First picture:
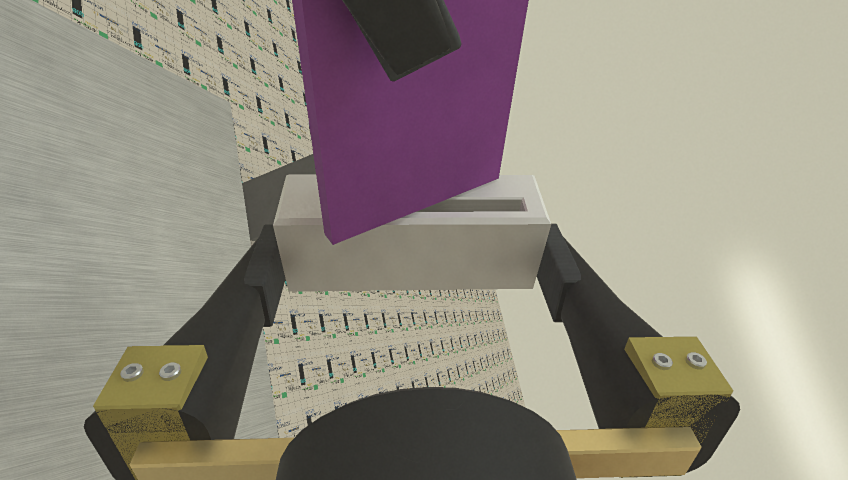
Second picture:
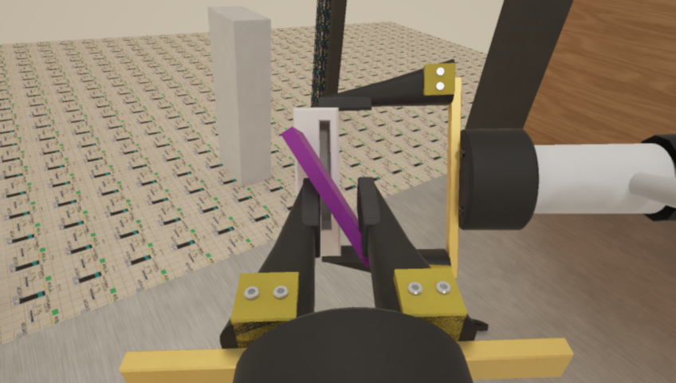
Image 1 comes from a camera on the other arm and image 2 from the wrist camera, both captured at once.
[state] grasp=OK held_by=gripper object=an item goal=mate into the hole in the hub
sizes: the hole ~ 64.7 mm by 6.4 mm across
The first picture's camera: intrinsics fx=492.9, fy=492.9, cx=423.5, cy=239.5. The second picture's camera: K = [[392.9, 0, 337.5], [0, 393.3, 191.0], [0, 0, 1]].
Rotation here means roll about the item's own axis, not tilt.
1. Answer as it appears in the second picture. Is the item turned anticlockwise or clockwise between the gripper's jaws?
anticlockwise
